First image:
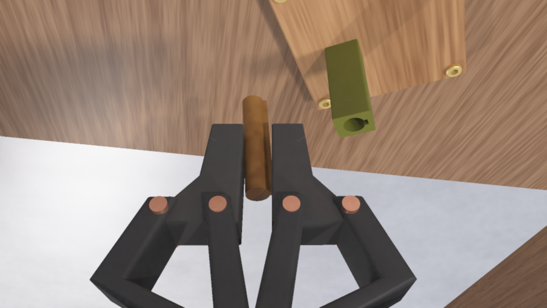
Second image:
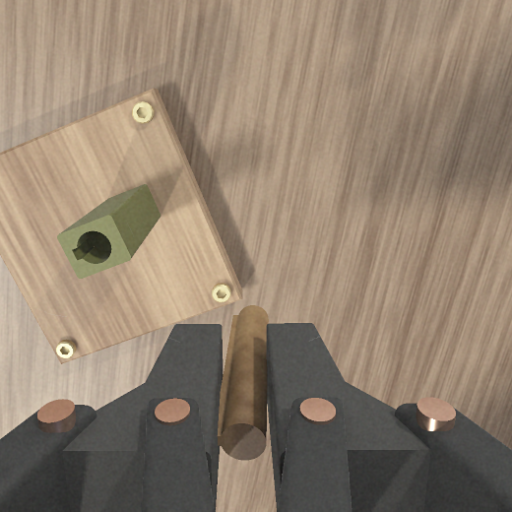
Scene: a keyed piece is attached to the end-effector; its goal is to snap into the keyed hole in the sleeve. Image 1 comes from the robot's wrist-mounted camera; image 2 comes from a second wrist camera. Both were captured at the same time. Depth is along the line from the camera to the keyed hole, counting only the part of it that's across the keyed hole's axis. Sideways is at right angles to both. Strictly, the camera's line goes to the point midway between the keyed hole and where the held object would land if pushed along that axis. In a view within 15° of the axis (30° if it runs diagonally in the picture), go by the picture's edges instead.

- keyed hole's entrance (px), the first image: (354, 124)
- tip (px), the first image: (252, 102)
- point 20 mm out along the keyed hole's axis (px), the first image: (360, 169)
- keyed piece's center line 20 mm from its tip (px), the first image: (255, 149)
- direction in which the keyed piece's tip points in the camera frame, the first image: [-0.07, -0.78, 0.62]
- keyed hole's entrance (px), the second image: (94, 247)
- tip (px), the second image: (253, 318)
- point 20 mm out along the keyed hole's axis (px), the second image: (60, 281)
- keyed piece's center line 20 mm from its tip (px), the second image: (248, 373)
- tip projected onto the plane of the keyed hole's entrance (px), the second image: (252, 310)
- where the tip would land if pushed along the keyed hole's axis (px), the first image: (253, 94)
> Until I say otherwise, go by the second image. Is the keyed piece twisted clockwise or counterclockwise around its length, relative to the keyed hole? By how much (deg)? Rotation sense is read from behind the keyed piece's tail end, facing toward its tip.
21° clockwise
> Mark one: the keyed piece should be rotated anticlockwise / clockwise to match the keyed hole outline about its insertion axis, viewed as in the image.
anticlockwise
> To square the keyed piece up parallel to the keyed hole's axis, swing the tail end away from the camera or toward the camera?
toward
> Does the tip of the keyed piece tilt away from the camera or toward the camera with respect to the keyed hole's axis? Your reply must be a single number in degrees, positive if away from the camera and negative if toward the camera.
-4
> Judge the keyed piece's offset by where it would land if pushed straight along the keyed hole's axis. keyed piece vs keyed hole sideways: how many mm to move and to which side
40.4 mm, left
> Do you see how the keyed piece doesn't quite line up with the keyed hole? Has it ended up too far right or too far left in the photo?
It's ended up too far right.
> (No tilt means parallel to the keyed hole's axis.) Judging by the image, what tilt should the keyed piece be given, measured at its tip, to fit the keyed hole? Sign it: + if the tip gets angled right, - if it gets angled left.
-3°
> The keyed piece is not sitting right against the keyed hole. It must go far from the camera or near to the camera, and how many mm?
Near to the camera, by 1.6 mm.
